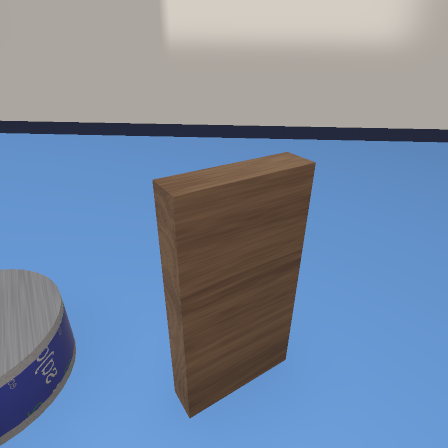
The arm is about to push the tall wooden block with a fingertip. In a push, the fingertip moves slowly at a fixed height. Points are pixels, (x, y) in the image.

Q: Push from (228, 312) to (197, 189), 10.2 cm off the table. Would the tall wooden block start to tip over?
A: Yes
